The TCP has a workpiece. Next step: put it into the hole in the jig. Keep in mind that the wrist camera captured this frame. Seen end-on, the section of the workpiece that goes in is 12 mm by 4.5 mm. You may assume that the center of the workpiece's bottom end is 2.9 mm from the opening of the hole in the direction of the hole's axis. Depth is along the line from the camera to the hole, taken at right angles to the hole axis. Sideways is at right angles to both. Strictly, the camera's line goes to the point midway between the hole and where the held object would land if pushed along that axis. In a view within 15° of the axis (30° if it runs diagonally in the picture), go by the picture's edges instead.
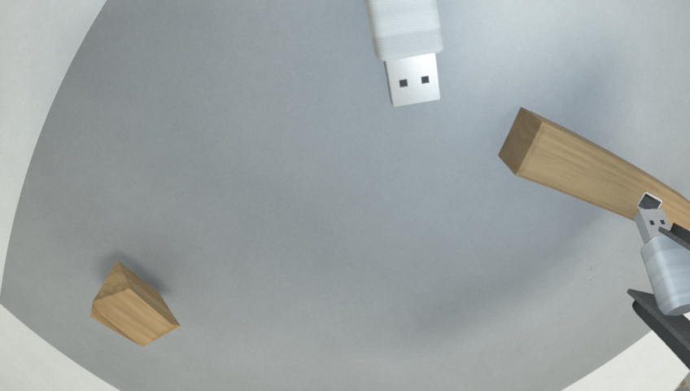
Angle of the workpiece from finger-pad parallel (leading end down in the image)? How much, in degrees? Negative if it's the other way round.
-33
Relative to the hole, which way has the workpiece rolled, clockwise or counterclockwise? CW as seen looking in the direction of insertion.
Counterclockwise
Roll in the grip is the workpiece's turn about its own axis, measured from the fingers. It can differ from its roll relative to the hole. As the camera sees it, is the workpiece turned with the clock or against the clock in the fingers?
against
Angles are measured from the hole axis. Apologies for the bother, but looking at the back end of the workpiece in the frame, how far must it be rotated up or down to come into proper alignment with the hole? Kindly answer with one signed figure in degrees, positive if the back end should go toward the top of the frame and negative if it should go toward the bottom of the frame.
+21°
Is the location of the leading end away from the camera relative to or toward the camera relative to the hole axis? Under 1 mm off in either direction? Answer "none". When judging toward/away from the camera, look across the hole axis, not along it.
Toward
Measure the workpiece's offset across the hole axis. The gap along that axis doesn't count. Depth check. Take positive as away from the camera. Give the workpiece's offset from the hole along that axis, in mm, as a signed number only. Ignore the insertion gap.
-2.1
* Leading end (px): [648, 212]
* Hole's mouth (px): [650, 203]
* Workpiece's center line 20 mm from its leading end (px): [668, 263]
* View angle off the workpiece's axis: 64°
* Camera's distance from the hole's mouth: 13.9 cm
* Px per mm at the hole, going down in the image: 2.8
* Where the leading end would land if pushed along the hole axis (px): [643, 208]
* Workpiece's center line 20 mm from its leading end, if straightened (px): [683, 248]
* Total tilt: 21°
